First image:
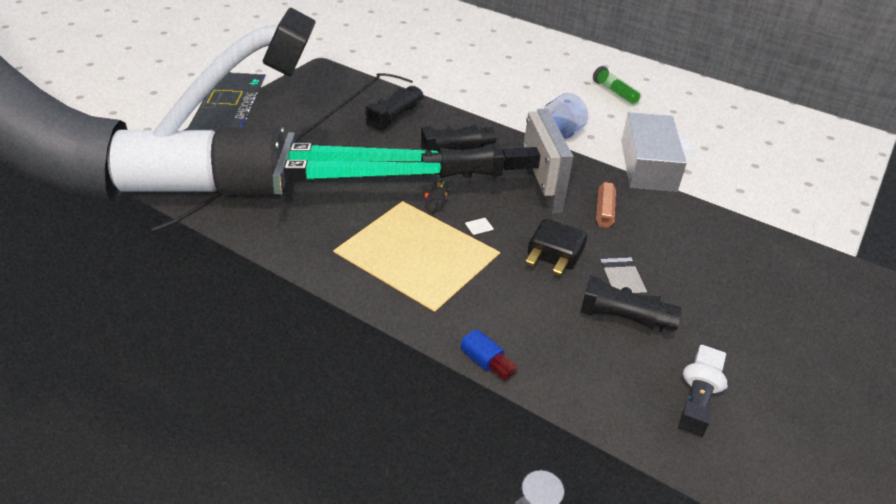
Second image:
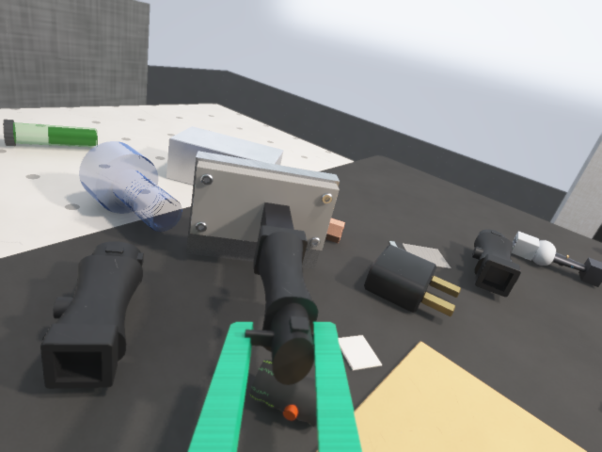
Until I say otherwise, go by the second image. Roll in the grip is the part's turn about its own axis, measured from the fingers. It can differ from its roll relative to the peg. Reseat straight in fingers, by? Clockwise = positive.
-13°
